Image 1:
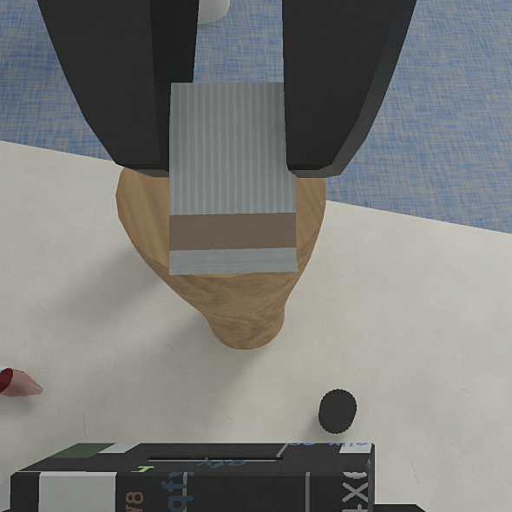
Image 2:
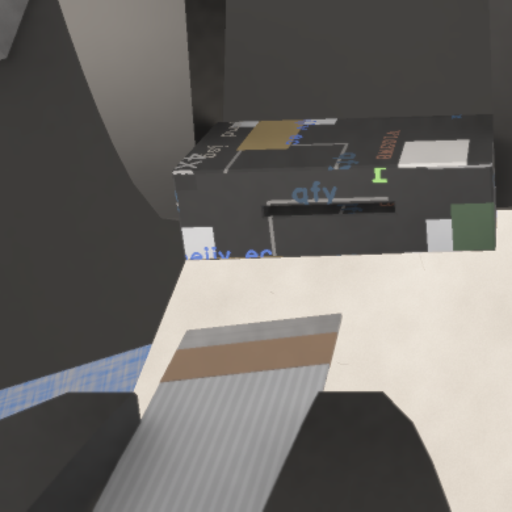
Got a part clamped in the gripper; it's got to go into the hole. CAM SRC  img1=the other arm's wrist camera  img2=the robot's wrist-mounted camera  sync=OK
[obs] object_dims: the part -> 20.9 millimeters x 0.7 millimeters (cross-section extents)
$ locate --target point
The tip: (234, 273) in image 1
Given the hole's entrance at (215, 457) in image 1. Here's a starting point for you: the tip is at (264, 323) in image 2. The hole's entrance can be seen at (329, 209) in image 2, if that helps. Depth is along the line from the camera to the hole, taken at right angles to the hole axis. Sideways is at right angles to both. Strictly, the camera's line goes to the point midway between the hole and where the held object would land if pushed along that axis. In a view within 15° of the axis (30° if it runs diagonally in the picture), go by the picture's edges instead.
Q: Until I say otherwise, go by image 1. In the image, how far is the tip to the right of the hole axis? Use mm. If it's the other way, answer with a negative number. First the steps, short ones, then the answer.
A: Tip at (234, 273), hole at (215, 457)
Gap along the axis ≈ 30.3 mm
Pushed straight in, it lands at (232, 455)
Its miss has a component of 17.3 px to the right
Scale that way ≈ 6.41 px/mm
Offset = 17.3 / 6.41 = 2.7 mm
Final answer: +2.7
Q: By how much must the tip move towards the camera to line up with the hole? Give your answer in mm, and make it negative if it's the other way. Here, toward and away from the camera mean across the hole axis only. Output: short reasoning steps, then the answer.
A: Image 1: tip at (234, 273), hole at (215, 457)
Image 2: tip at (264, 323), hole at (329, 209)
Let g be the gap along the axis, d the offset away from image 1's camera, and s the offset to the right in image 1
s ≈ 2.7 mm
In image 1 it looks 29.3 mm out along the axis: 0.96 g + 0.27 d = 29.3
In image 2 it looks -1.6 mm across the axis (right is positive): 0.71 d - 0.71 s = -1.6
Solving: g = 30.4 mm, d = 0.4 mm
Final answer: +0.4
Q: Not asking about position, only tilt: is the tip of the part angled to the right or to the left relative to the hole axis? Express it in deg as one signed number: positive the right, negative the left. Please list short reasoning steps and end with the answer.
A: Tip at (234, 273)
30 mm back along its center line: (232, 98)
If it were straight, that would be at (235, 96)
The difference has a component of 3.5 px to the left
At about 6.18 px/mm, that's 3.5 / 6.18 = 0.6 mm
Its rear end leans asin(0.6 / 30) = 1° that way, so its tip points to the right
Final answer: +1
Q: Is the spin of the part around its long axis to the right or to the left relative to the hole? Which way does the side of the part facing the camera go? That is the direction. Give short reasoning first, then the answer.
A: Across its tip, its midline runs from (171, 274) to (295, 271)
Matched to the hole, that would run from (173, 275) to (294, 271)
So it's rolled about 4° to the right
Final answer: right
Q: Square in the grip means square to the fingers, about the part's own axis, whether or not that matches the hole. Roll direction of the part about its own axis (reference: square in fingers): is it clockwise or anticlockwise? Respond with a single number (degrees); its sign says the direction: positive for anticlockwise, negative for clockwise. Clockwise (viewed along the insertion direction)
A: +6
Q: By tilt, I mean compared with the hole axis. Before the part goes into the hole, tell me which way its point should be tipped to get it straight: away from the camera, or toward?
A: Away
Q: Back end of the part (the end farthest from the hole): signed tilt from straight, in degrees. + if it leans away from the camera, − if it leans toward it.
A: 3°
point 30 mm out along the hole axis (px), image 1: (216, 274)
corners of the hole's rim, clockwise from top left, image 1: (144, 459), (150, 455), (284, 455), (281, 459)
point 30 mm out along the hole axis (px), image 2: (282, 313)
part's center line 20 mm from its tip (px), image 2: (221, 435)
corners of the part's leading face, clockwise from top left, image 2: (188, 329), (340, 313), (340, 317), (189, 334)
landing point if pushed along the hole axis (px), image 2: (315, 217)
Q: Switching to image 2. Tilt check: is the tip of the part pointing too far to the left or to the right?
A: left
